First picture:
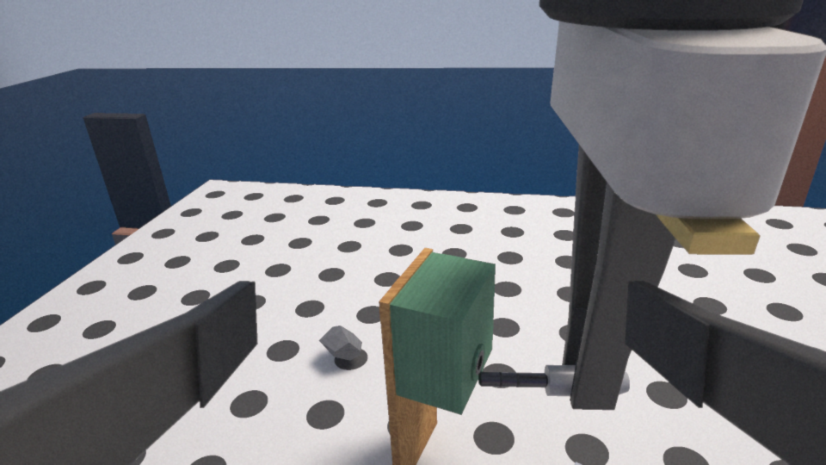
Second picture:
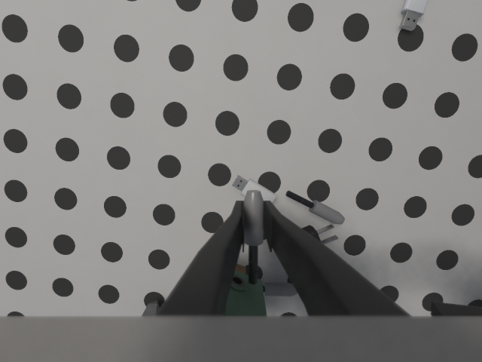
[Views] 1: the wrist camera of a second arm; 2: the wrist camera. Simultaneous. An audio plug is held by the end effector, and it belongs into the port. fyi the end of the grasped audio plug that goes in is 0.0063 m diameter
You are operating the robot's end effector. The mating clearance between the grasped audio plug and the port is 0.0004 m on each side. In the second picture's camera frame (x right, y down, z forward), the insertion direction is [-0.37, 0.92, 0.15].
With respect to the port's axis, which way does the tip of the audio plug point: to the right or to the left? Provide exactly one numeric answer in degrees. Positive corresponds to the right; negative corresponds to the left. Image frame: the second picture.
21
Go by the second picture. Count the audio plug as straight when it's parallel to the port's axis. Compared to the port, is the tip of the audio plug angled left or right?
Right.
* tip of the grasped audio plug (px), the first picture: (478, 379)
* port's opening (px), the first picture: (479, 362)
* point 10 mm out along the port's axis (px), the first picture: (501, 368)
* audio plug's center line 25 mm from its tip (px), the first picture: (535, 380)
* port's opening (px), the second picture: (237, 280)
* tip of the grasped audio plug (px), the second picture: (253, 282)
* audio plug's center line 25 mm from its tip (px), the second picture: (253, 248)
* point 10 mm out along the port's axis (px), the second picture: (242, 268)
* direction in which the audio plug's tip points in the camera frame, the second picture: [0.00, 0.99, 0.14]
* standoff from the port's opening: 0.28 cm
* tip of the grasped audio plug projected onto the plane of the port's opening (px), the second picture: (251, 286)
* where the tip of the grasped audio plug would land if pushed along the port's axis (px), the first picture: (472, 377)
